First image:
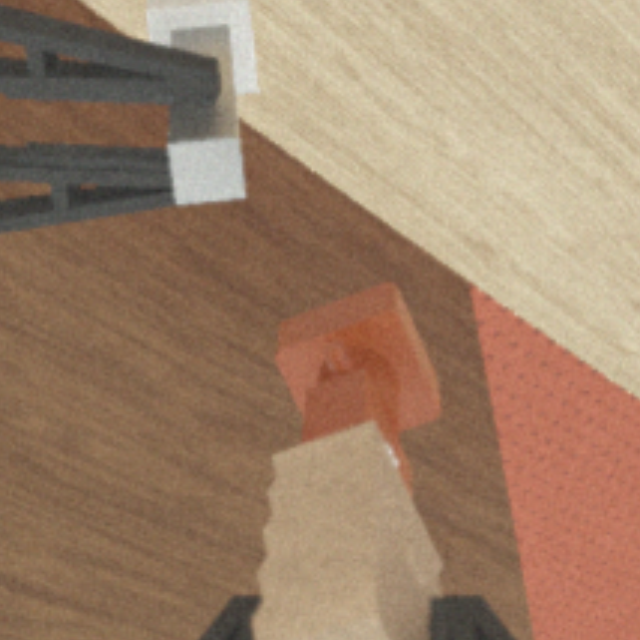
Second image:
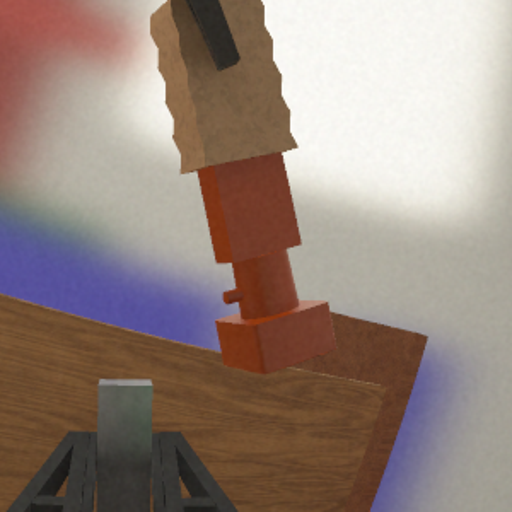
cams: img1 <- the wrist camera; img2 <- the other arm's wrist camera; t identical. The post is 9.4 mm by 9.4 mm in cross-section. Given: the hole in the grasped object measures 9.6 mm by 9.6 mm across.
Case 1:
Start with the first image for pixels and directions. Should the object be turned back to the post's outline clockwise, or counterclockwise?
clockwise

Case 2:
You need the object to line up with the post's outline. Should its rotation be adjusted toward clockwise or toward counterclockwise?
It should be adjusted toward clockwise.

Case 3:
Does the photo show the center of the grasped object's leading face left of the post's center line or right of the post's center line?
Right

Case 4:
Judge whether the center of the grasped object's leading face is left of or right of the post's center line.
Right

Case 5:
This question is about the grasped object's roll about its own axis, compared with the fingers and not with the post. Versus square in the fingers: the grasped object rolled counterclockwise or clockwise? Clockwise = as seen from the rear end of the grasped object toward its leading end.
Counterclockwise

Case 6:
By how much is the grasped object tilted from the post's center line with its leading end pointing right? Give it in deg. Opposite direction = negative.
6

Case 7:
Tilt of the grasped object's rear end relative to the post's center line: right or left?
Left

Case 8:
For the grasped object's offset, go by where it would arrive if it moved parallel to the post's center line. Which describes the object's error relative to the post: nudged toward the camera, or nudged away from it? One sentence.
It's nudged away from the camera.

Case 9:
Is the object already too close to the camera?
No

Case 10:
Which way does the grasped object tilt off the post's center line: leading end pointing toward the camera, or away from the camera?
Away
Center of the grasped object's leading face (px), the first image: (358, 353)
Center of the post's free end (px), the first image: (206, 171)
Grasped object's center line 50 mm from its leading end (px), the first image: (358, 550)
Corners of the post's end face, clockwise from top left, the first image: (168, 144), (238, 137), (245, 197), (176, 204)
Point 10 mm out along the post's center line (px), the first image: (208, 210)
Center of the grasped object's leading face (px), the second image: (279, 358)
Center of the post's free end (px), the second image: (125, 382)
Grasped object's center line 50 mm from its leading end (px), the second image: (231, 124)
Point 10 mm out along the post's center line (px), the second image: (126, 328)
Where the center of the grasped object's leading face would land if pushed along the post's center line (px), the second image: (279, 369)
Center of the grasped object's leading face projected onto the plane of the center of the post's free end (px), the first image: (356, 343)
